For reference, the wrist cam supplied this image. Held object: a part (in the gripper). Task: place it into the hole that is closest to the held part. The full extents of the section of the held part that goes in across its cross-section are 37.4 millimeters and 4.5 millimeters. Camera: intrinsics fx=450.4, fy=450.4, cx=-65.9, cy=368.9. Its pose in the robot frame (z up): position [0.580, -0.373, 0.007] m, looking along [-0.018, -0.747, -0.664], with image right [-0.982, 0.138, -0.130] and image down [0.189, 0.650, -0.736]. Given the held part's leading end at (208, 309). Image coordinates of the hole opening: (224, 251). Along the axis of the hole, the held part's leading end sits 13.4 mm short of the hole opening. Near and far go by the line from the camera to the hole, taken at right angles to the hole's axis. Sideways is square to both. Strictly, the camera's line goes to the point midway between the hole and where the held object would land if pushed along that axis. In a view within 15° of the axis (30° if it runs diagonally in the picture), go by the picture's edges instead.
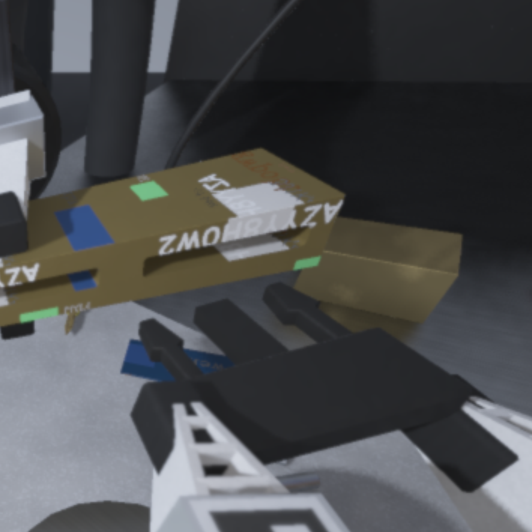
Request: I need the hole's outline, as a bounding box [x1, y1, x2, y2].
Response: [142, 223, 313, 278]
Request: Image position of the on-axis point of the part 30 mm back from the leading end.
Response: (305, 397)
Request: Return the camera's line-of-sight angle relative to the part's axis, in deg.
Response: 51.0°
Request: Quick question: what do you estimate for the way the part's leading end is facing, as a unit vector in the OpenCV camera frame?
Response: [-0.15, -0.65, 0.74]
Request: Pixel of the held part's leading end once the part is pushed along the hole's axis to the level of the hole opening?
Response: (183, 279)
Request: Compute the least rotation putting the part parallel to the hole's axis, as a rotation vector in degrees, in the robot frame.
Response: [0, 0, -7]
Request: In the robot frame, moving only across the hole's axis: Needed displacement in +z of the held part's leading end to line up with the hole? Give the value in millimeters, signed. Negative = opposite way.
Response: +6.6
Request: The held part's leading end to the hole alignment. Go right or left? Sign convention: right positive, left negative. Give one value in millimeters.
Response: +10.4
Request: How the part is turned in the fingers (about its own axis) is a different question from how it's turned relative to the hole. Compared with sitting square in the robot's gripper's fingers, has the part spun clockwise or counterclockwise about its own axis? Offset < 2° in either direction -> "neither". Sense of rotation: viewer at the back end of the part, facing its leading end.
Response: Counterclockwise
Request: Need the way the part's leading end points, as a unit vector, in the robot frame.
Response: [0.01, -1.00, 0.00]
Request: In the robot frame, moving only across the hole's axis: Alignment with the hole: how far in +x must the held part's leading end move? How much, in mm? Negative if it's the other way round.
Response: -8.0
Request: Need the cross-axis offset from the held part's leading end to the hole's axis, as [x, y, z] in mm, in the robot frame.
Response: [-8.0, 1.0, 6.6]
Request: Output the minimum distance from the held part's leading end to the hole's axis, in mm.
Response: 10.5 mm
